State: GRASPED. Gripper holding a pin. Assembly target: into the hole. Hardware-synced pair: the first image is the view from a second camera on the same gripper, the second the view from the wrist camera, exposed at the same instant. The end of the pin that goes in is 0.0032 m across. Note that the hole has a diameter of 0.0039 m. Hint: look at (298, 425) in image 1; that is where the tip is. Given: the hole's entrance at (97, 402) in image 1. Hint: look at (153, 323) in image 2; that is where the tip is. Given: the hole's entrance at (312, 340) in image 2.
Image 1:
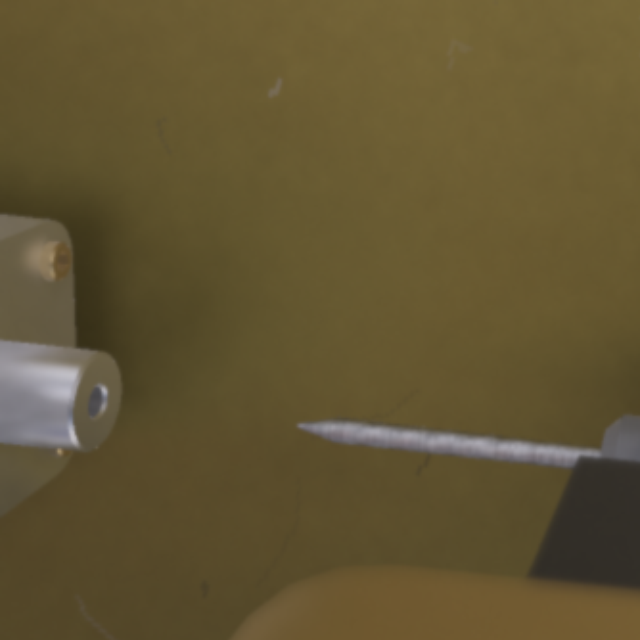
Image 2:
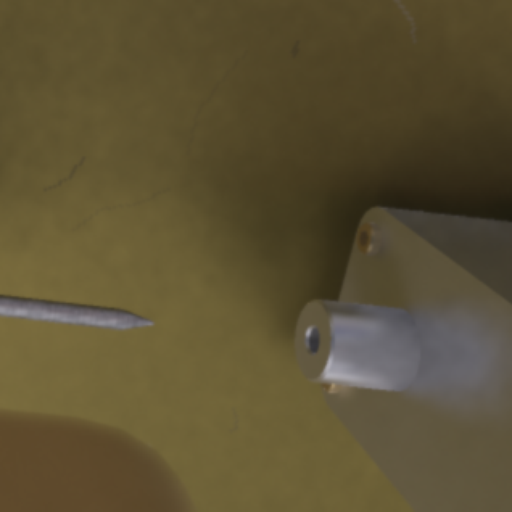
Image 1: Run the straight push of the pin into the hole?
Yes. It's lined up and straight, so push it straight in.
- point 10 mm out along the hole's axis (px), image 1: (178, 410)
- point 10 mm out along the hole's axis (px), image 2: (249, 333)
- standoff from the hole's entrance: 25.2 mm
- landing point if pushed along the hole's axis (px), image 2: (313, 340)
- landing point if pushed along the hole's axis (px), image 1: (96, 403)
